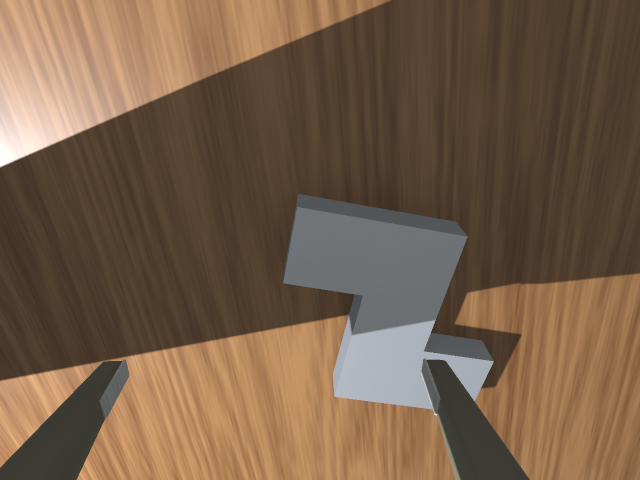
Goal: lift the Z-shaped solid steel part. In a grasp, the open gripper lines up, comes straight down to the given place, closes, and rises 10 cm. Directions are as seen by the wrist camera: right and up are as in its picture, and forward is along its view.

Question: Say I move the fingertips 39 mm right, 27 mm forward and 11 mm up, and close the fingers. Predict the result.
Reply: It's held firmly, and lifts cleanly.
